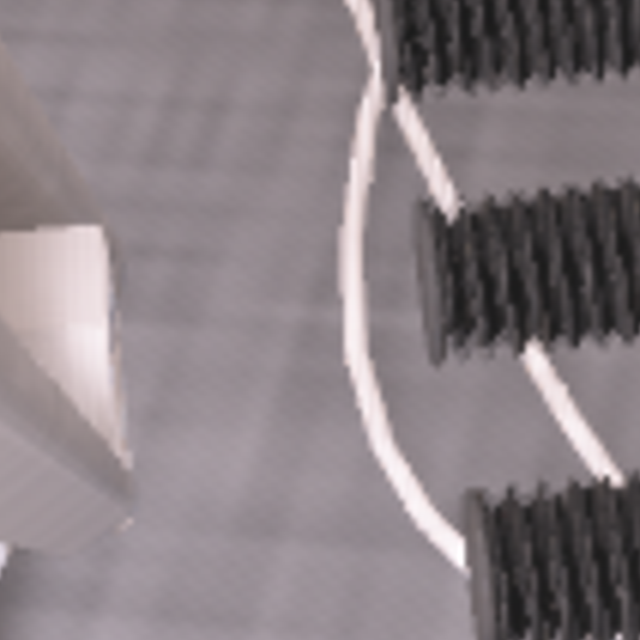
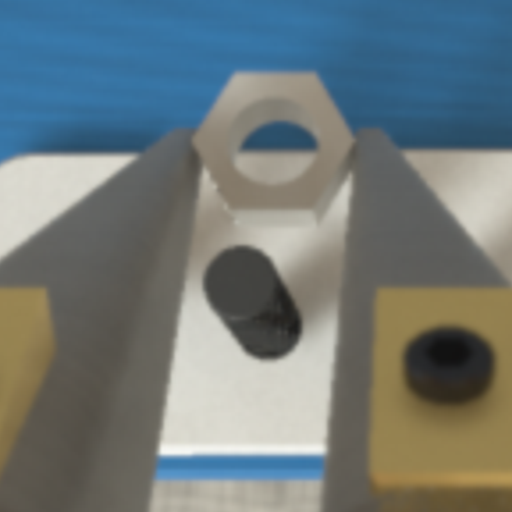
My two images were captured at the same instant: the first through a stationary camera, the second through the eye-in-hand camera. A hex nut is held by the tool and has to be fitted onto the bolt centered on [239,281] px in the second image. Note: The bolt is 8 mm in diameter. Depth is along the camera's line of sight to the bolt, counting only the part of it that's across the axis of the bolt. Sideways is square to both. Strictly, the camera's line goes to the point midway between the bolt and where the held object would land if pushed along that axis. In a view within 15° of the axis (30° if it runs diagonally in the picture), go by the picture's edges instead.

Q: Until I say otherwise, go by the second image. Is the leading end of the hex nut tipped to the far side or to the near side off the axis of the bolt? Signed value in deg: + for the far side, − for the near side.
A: 1.0
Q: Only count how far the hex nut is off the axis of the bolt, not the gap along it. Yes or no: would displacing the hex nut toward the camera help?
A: Yes
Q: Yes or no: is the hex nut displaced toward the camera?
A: No
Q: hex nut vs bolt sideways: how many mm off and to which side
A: 8.7 mm, right
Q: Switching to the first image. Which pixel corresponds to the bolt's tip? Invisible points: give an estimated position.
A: [422, 284]
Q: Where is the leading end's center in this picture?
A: [117, 378]
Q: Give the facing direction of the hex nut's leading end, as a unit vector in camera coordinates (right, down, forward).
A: [1.00, -0.09, -0.01]
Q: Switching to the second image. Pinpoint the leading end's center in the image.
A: [279, 162]
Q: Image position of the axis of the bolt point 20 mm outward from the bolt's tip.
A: [207, 232]
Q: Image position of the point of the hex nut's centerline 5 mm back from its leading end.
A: [275, 146]
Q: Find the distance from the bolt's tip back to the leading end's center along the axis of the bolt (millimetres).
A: 14.5
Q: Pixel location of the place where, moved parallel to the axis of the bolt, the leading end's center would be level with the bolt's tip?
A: [296, 203]
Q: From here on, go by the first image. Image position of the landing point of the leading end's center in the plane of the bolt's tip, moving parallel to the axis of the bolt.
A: [418, 344]
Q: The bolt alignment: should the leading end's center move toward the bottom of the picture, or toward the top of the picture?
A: Up
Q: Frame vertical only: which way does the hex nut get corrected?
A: Toward the top
